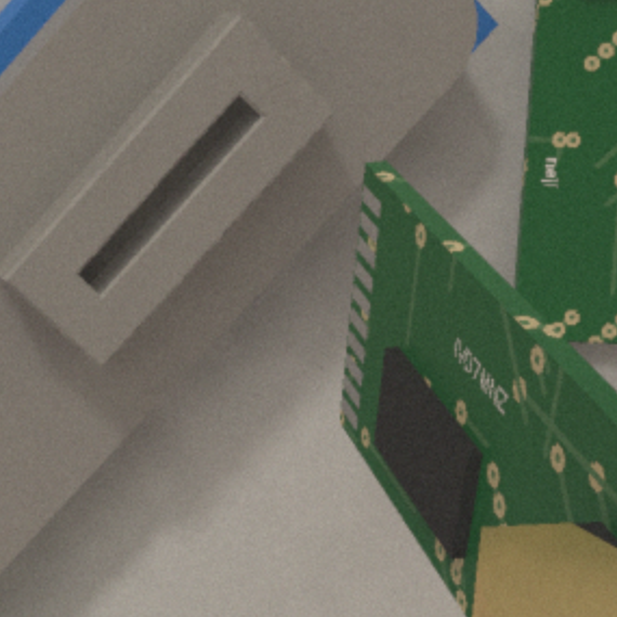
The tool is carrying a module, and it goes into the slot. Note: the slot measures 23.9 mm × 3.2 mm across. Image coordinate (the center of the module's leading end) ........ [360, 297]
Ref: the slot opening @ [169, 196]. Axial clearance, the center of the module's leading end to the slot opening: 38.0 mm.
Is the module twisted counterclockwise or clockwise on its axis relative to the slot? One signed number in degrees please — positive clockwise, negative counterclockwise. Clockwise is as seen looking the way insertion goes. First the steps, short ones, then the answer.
Across its tip, its midline runs from [350, 298] to [370, 296]
Matched to the slot, that would run from [354, 290] to [366, 303]
So it's rolled about 47° counterclockwise
=> -47
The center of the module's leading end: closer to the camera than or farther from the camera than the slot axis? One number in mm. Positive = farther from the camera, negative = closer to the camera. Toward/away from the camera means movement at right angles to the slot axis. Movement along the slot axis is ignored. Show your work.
Tip at [360, 297], slot at [169, 196]
Gap along the axis ≈ 38.0 mm
Pushed straight in, it lands at [215, 235]
Its miss has a component of 57.5 px farther from the camera
Scale that way ≈ 9.38 px/mm
Offset = 57.5 / 9.38 = 6.1 mm
=> 6.1
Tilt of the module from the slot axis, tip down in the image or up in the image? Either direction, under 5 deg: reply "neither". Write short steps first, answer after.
Tip at [360, 297]
30 mm back along its center line: [527, 509]
If it were straight, that would be at [560, 382]
The difference has a component of 132.2 px down in the image
At about 17.01 px/mm, that's 132.2 / 17.01 = 7.8 mm
Its tail end leans asin(7.8 / 30) = 15° that way, so its tip points up in the image
=> up
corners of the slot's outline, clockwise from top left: [240, 94], [262, 116], [100, 295], [78, 274]
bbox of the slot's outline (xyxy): [78, 94, 262, 295]
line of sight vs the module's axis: 33 deg
